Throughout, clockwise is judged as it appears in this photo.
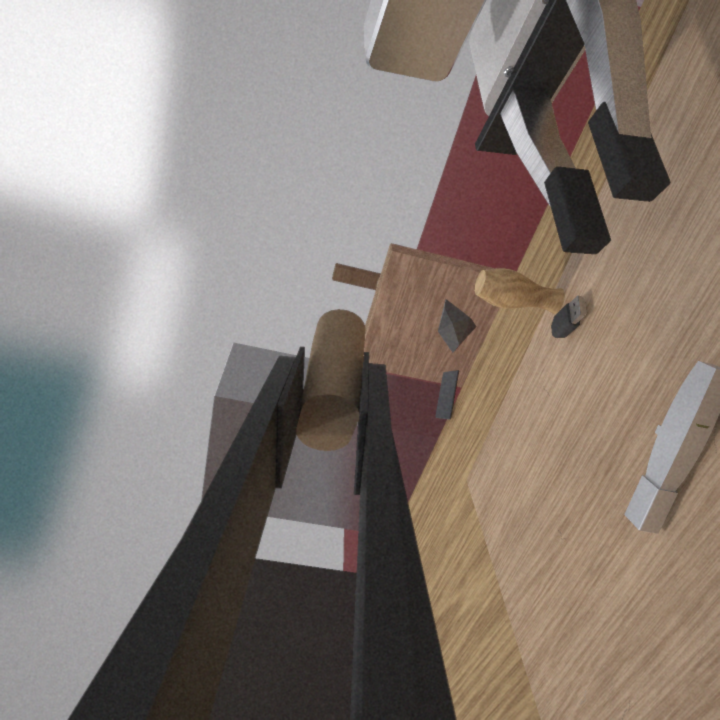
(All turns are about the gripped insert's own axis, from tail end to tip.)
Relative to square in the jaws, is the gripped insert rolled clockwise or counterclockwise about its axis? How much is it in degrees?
Clockwise, 11°
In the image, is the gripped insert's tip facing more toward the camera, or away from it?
Away
